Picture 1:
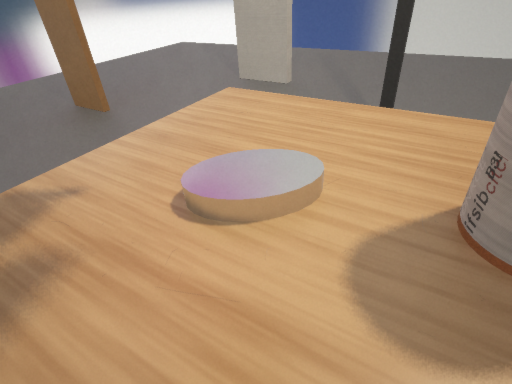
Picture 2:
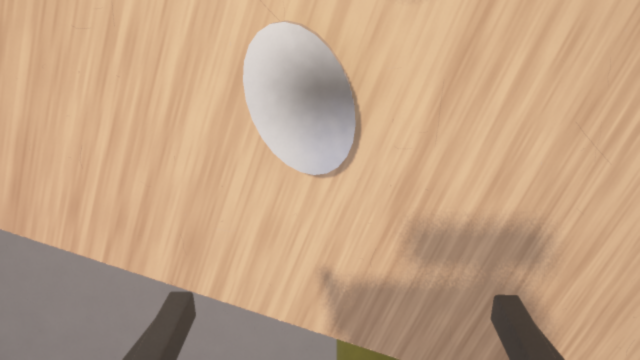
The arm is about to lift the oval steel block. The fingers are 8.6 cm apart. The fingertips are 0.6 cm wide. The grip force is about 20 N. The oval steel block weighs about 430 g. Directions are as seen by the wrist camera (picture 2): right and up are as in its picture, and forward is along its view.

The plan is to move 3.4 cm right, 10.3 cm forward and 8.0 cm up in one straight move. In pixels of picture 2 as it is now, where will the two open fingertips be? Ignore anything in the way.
(315, 96) and (484, 95)

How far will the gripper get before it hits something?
All the way

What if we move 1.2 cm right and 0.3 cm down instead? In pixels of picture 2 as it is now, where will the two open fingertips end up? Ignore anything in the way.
(234, 314) and (531, 317)
